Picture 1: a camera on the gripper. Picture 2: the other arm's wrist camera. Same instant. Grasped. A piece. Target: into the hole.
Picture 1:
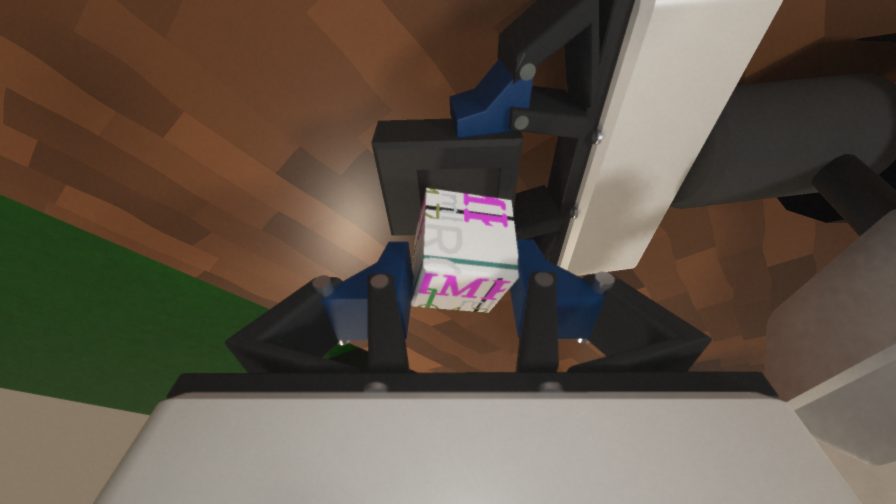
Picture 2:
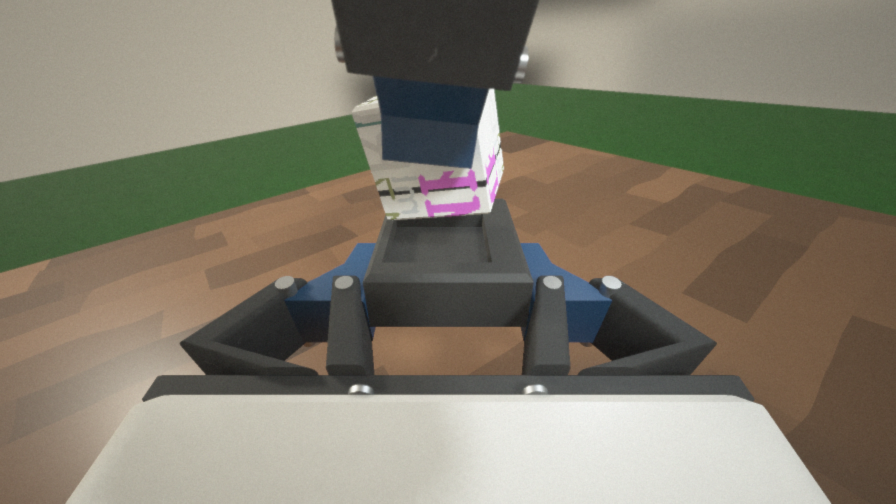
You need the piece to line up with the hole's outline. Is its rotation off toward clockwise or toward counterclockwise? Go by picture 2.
It's off toward clockwise.

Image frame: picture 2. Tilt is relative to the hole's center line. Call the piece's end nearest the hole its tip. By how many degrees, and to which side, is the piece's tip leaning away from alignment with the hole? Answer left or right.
12 degrees, right

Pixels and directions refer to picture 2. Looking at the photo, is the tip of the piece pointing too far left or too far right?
It's pointing too far right.

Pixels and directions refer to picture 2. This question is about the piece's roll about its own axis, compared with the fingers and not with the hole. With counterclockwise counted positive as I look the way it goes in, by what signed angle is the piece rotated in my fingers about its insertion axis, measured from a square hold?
-14°

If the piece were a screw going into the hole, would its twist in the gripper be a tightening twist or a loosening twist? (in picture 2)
It would be a tightening twist of 14 degrees.

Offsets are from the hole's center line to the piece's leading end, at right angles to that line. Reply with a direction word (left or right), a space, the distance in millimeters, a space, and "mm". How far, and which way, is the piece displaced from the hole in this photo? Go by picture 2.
right 3.5 mm
